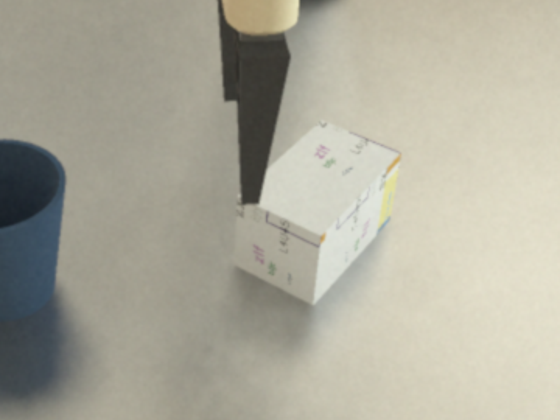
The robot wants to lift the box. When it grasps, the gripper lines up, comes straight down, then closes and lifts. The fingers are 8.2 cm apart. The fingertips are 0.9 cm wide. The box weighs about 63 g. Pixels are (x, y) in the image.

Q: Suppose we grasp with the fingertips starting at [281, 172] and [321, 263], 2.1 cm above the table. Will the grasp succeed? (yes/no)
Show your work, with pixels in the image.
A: Way in: a finger hits the box at [319, 222].
Answer: no
